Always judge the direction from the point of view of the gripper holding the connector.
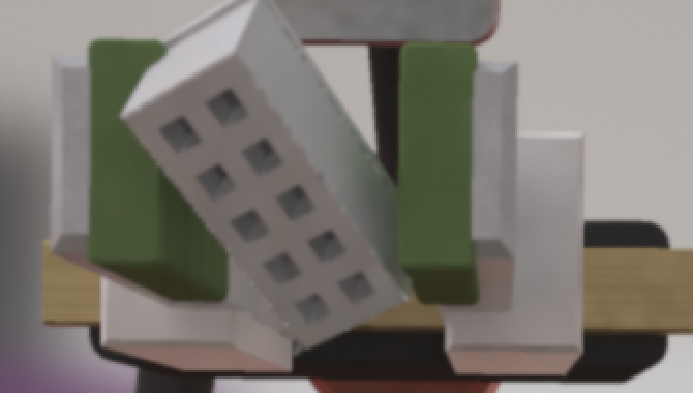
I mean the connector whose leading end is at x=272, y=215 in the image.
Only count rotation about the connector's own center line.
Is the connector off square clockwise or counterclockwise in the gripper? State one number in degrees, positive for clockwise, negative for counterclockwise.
29.1
